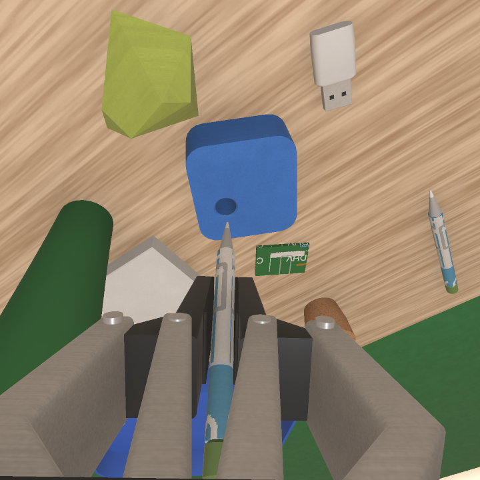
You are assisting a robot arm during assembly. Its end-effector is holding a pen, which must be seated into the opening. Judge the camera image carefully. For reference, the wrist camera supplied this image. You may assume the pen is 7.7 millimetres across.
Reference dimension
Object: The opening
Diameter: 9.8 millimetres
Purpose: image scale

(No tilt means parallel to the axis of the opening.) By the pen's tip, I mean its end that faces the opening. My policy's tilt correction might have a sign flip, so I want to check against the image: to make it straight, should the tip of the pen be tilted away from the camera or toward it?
The tip should be tilted away from the camera.
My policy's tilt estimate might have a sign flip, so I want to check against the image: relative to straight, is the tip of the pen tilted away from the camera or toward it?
The tip is tilted toward the camera.
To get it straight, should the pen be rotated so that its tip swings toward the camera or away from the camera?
Away from the camera
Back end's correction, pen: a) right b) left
a
